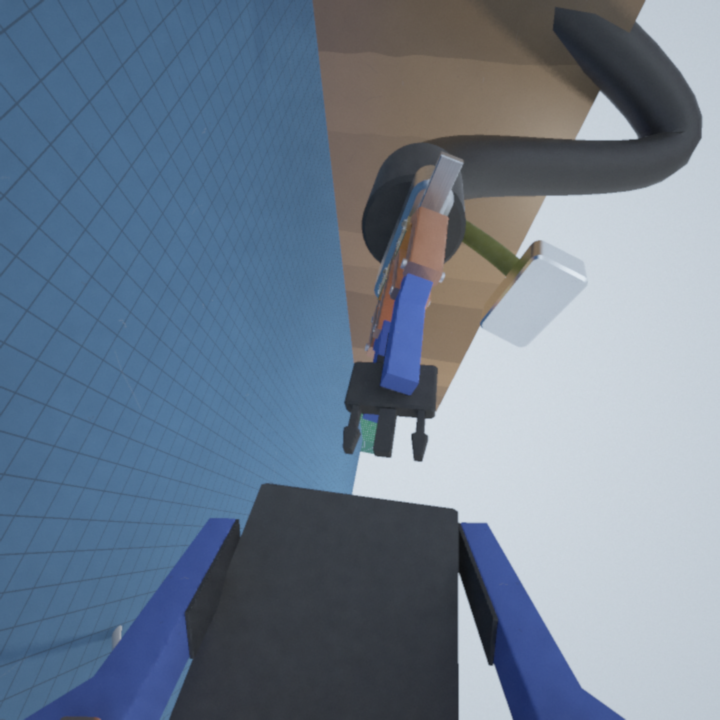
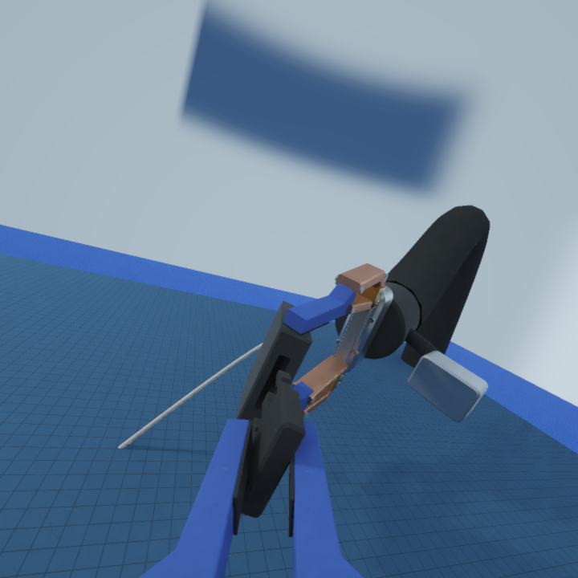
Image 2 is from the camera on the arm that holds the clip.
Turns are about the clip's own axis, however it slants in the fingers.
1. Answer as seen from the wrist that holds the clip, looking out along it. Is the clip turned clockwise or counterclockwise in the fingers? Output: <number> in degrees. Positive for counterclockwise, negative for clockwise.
-23.8
